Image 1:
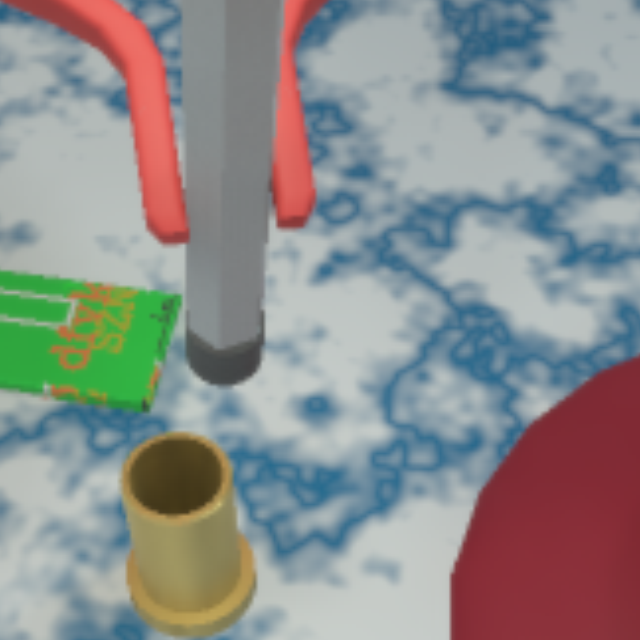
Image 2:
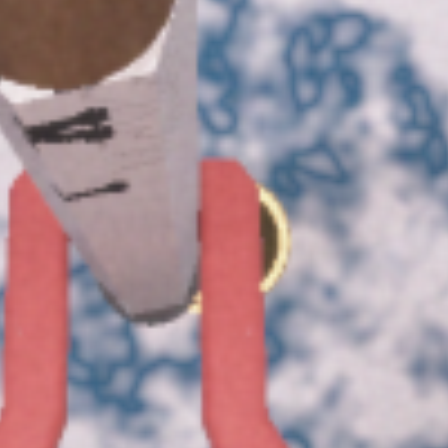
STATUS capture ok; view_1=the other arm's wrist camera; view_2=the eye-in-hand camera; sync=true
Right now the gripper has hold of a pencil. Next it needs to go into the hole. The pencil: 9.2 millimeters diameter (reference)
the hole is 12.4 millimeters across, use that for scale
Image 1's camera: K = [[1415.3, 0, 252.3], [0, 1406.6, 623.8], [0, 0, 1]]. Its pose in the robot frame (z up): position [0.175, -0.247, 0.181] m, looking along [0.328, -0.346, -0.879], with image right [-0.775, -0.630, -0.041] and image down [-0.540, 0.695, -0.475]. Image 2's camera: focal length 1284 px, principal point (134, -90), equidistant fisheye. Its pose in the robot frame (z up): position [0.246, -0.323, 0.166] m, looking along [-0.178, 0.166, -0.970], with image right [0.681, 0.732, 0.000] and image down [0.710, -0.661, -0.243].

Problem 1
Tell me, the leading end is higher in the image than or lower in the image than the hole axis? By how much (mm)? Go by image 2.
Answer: lower, 3.1 mm

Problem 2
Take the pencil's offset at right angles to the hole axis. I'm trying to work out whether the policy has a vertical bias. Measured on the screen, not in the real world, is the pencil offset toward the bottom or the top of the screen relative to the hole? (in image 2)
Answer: Bottom

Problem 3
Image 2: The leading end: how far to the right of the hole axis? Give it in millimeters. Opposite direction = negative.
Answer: -7.9

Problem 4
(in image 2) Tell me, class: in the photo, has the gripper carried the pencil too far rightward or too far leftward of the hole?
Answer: It has carried it too far leftward.

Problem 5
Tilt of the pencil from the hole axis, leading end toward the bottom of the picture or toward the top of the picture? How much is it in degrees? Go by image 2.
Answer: down, 9 deg

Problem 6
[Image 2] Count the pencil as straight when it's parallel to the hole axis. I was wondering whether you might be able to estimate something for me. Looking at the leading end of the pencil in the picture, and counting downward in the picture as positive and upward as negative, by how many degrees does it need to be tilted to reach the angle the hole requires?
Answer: -9°

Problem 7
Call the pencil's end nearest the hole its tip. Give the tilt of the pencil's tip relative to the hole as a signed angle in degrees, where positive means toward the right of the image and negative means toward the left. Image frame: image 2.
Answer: +3°

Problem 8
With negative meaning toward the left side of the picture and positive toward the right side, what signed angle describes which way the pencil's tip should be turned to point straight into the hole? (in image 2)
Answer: -3°
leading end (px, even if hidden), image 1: (224, 356)
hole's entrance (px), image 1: (175, 476)
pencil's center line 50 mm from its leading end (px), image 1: (232, 63)
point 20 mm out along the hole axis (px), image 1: (160, 380)
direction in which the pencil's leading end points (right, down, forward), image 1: [-0.03, 0.33, 0.94]
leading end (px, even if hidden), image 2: (151, 277)
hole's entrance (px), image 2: (222, 241)
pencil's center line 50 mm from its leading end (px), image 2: (115, 163)
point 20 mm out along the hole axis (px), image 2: (237, 243)
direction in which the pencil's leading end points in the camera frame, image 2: [0.05, 0.40, 0.92]
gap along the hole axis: 19.0 mm
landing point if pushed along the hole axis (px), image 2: (148, 270)
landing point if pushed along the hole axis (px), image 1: (232, 448)
